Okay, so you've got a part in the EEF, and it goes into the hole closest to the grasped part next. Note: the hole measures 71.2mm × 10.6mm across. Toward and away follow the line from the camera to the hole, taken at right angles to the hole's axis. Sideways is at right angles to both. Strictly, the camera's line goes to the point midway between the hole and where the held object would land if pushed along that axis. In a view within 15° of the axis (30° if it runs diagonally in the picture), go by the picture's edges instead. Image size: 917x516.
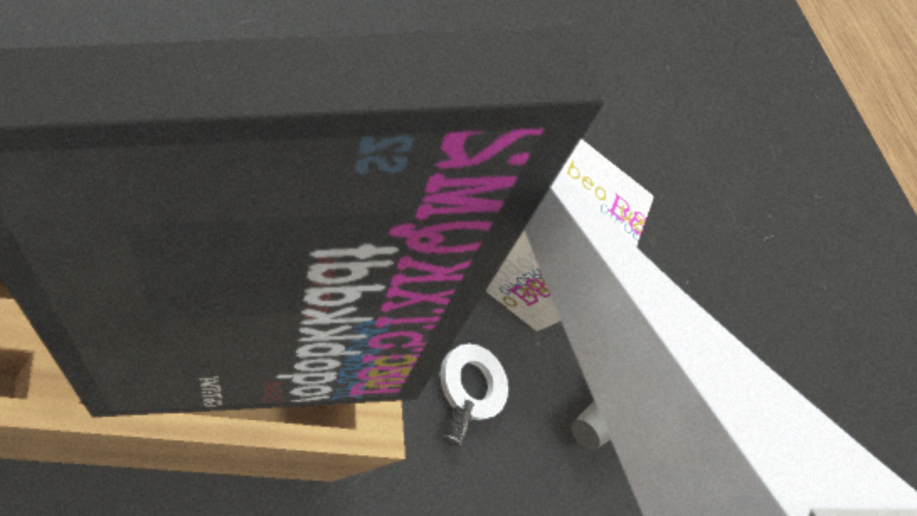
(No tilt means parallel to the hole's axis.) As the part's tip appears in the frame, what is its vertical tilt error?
Tip tilted down

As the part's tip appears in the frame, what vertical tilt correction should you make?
Tip tilted up

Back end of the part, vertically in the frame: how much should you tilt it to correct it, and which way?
12°, down

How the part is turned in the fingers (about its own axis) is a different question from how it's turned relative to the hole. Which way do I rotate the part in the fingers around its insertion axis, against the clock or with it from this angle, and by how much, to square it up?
With the clock, 3°

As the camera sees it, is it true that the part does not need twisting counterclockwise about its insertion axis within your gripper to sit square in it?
Yes

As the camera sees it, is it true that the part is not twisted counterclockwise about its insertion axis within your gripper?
No

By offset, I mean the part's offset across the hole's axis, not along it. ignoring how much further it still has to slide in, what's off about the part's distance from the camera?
it's too close

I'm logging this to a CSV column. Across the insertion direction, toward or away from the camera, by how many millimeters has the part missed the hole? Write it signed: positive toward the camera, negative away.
4.2

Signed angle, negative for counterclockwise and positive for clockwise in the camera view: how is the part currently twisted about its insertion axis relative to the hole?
-3°

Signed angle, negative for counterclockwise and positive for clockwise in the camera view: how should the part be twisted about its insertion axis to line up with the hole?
3°

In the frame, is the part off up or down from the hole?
down

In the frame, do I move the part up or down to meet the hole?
up

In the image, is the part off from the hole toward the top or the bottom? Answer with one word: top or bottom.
bottom

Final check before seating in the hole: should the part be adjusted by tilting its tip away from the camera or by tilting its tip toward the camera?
It should be adjusted by tilting its tip 18° toward the camera.
